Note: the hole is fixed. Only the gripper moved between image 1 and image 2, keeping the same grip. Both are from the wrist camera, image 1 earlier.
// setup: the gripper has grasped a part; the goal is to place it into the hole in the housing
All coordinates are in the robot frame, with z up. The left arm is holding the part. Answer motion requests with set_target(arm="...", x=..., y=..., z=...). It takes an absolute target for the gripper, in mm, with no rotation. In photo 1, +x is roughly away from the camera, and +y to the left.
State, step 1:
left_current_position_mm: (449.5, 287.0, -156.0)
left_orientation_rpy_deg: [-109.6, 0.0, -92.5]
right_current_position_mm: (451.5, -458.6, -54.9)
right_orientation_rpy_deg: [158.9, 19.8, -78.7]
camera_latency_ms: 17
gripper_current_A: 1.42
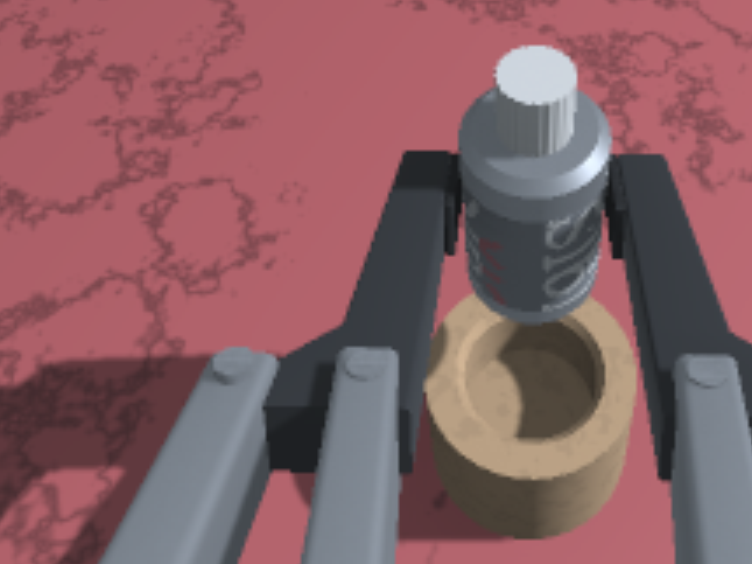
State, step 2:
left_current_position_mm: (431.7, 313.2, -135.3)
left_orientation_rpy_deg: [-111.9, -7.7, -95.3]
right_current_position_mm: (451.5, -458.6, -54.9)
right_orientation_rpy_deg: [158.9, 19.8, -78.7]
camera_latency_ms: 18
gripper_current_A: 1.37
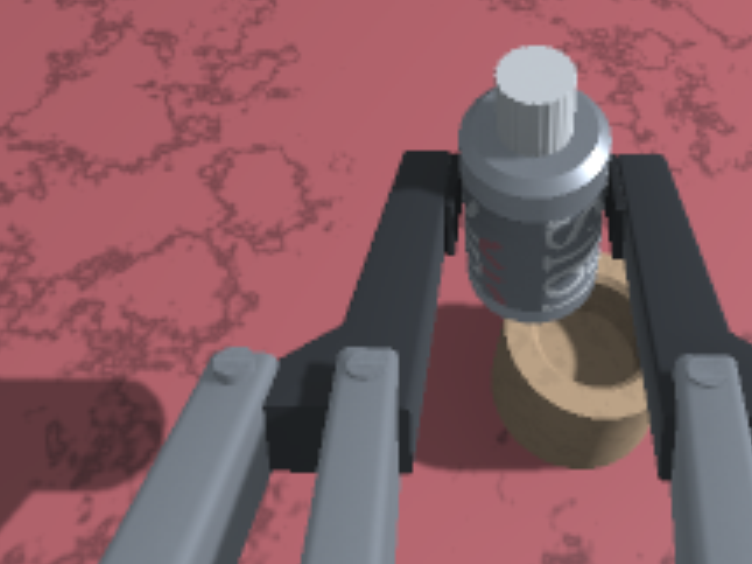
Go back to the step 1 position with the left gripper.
set_target(arm="left", x=449.5, y=287.0, z=-156.0)
